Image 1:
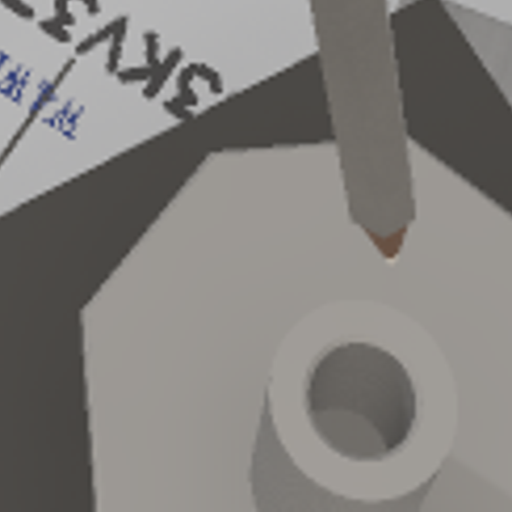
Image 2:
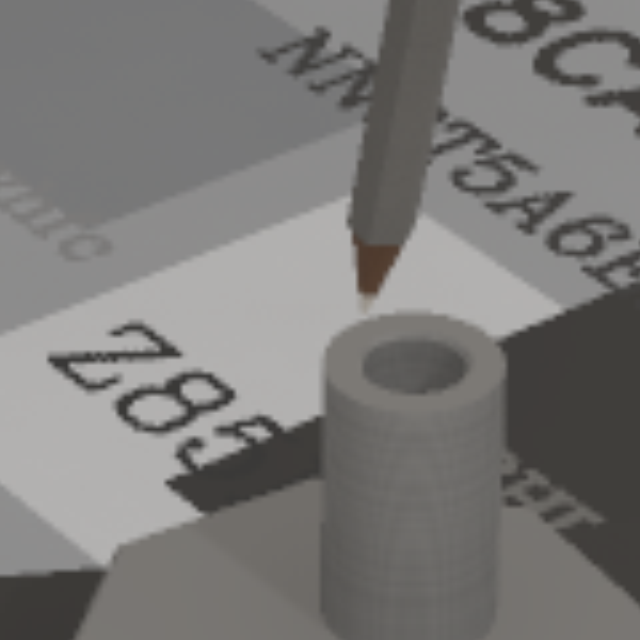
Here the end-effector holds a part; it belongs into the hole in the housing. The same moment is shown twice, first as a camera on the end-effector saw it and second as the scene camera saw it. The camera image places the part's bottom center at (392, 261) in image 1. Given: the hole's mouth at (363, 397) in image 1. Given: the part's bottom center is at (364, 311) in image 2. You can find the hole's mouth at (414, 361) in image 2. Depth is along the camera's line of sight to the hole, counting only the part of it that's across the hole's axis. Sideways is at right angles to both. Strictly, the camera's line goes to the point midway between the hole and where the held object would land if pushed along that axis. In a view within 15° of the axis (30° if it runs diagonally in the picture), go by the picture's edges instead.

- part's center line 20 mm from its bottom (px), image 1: (376, 166)
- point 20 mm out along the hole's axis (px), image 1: (384, 338)
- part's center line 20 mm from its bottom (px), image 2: (391, 173)
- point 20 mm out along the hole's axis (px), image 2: (417, 208)
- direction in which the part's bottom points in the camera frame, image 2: [-0.12, 0.67, 0.73]
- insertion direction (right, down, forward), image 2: [0.01, 0.80, 0.60]
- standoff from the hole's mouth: 12.3 mm
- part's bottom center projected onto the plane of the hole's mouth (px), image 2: (363, 405)
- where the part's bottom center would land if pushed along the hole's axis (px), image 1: (379, 299)
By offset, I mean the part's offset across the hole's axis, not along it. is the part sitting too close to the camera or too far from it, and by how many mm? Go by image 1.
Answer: too far from the camera, 10.3 mm
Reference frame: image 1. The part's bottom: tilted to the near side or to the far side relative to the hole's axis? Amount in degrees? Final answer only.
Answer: 3° to the near side
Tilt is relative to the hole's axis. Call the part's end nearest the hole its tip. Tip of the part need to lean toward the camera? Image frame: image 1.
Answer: No
